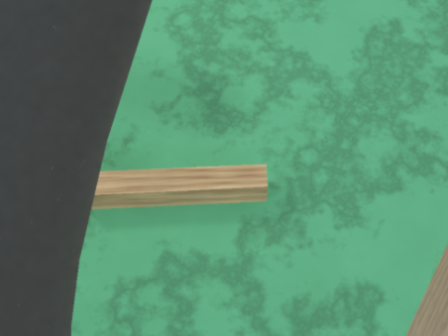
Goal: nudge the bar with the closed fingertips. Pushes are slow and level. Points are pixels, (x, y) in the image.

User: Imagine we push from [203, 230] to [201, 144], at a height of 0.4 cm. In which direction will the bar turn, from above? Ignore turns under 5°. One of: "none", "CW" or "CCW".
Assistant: CCW
